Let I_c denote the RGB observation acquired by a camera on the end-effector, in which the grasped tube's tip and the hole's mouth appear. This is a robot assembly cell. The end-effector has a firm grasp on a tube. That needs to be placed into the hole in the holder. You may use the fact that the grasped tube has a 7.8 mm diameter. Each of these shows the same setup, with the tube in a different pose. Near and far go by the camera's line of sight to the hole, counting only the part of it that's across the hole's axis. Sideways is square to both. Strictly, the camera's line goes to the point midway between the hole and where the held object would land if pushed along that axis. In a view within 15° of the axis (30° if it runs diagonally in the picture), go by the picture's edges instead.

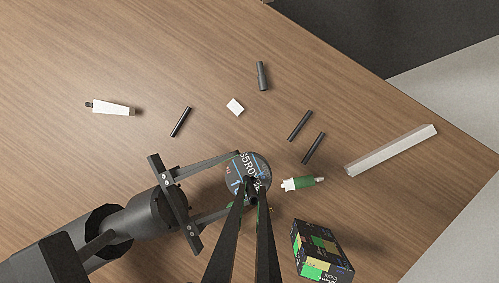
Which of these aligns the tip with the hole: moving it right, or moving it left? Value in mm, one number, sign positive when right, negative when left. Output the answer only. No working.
6.4

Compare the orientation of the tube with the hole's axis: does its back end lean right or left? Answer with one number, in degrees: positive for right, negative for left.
9.5
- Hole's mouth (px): [252, 180]
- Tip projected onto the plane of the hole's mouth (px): [246, 178]
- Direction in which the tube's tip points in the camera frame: [-0.12, -0.08, 0.99]

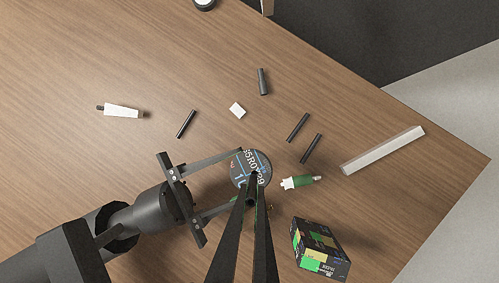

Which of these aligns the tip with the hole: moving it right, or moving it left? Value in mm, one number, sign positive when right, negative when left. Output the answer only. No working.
1.2

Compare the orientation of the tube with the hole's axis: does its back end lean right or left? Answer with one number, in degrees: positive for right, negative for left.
-0.6
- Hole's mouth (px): [254, 174]
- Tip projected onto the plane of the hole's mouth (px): [253, 174]
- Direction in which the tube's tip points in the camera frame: [0.05, -0.12, 0.99]

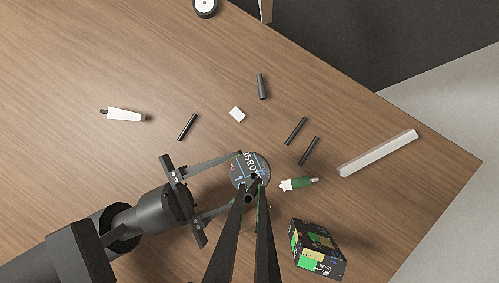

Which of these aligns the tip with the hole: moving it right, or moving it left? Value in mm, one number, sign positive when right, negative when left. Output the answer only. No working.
-5.2

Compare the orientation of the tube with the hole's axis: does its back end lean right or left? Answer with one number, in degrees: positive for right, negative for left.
-8.1
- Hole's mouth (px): [253, 176]
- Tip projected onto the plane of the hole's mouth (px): [258, 176]
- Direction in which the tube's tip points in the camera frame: [0.18, -0.01, 0.98]

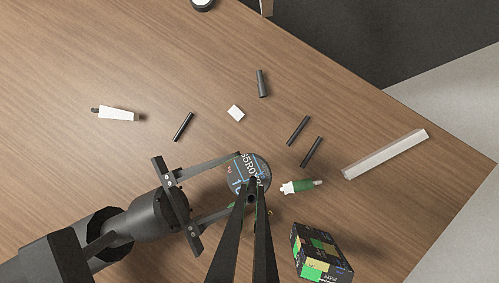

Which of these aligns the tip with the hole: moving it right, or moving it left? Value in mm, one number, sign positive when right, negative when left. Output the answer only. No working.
0.0

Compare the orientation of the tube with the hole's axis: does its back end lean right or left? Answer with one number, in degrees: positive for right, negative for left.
0.0
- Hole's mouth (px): [253, 179]
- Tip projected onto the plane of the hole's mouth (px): [253, 179]
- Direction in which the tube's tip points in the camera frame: [0.04, 0.00, 1.00]

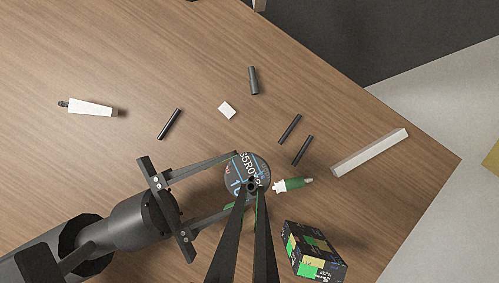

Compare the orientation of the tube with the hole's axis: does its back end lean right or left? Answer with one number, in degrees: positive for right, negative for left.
-0.2
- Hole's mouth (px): [252, 180]
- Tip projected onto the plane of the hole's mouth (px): [253, 191]
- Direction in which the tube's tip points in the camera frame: [0.06, 0.32, 0.95]
